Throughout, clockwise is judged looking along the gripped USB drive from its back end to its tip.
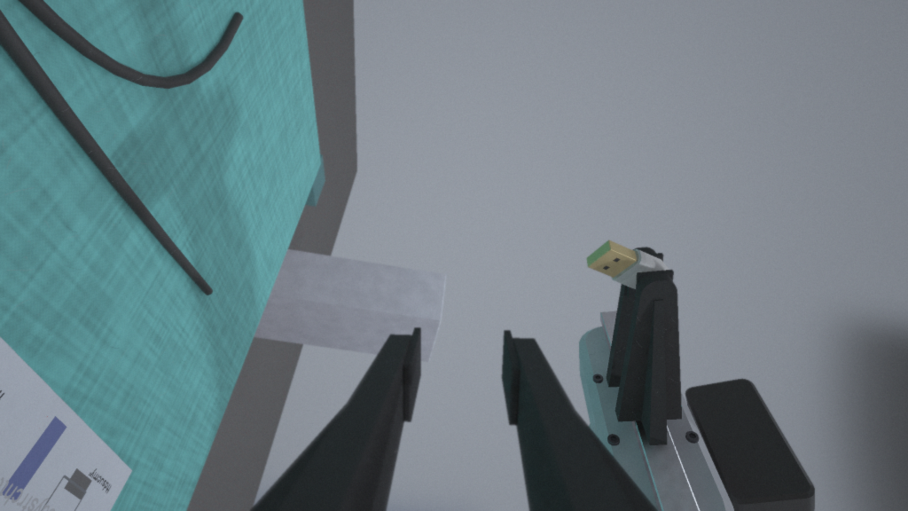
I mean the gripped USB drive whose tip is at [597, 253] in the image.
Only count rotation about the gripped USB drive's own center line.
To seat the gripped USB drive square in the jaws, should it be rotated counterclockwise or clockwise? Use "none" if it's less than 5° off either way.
clockwise
